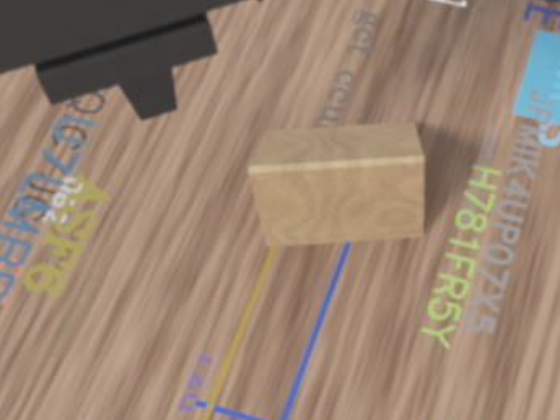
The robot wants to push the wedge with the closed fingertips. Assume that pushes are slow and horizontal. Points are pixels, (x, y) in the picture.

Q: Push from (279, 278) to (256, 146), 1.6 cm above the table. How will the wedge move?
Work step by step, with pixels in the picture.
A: In the picture, it goes mostly up.
The center of mass is at (340, 176).
The push's line passes left of the center of mass.
Pushing up, left of the center of mass, turns it clockwise.
Answer: It slides, and turns clockwise by about 50° (seen from above).
